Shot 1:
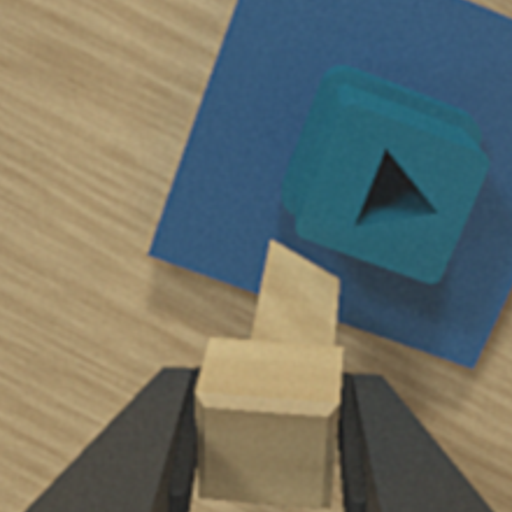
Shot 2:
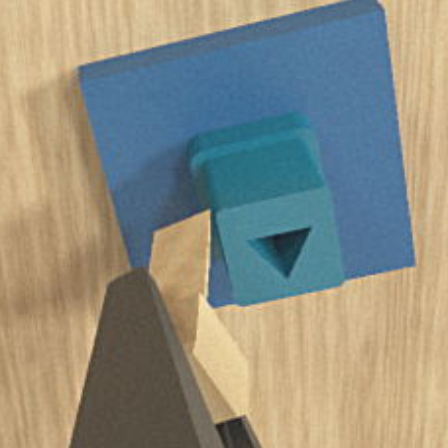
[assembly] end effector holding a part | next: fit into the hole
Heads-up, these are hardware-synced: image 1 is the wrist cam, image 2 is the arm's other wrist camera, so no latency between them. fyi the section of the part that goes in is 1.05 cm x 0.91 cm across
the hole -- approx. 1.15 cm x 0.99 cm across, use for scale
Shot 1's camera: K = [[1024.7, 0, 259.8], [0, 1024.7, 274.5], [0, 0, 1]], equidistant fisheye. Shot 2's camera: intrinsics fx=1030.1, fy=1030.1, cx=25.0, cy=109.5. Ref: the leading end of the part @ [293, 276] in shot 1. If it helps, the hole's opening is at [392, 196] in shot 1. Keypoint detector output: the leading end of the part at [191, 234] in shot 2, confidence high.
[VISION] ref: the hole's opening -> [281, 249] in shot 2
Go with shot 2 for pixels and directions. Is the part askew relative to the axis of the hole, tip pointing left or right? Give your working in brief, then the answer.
Tip at [191, 234]
20 mm back along its center line: [183, 313]
If it were straight, that would be at [209, 310]
The difference has a component of 25.9 px left
At about 6.75 px/mm, that's 25.9 / 6.75 = 3.8 mm
Its back end leans asin(3.8 / 20) = 11° that way, so its tip points right
Answer: right
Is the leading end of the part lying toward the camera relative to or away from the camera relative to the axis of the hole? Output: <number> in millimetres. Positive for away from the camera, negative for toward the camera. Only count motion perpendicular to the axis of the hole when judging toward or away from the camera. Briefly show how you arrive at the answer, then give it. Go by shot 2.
Shot 2: tip at [191, 234], hole at [281, 249]
Shot 1: tip at [293, 276], hole at [392, 196]
Let g be the gap along the axis, d the offset away from shot 2's camera, and s the offset to the right in shot 2
s ≈ -13.6 mm
In shot 2 it looks -6.9 mm out along the axis: 0.6 g + 0.79 d + 0.05 s = -6.9
In shot 1 it looks -16.0 mm across the axis (right is positive): 0.79 d + 0.62 s = -16.0
Solving: g = 2.2 mm, d = -9.6 mm
Answer: -9.6
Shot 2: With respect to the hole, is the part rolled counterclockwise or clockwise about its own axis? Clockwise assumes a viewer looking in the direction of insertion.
counterclockwise
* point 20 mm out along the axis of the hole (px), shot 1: [409, 242]
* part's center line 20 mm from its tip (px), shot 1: [279, 362]
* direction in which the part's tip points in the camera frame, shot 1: [0.10, -0.49, 0.86]
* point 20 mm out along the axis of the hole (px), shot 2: [310, 325]
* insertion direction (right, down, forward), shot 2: [0.01, -0.46, 0.89]
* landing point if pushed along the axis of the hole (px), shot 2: [189, 226]
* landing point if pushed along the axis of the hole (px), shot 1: [293, 270]
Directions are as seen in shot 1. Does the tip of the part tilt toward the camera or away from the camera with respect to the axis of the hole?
toward
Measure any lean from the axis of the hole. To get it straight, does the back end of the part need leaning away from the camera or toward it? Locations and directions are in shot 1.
Toward the camera
